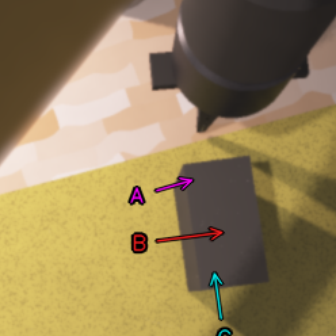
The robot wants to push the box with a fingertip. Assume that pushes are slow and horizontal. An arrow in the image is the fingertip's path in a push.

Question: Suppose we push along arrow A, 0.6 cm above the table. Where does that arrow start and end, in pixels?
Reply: From (156, 190) to (191, 180)

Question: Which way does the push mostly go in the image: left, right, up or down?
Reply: right

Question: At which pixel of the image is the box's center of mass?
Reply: (216, 229)

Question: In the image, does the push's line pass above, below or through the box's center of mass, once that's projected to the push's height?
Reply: Above it

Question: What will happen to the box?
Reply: It slides, and turns clockwise by about 25° (seen from above).
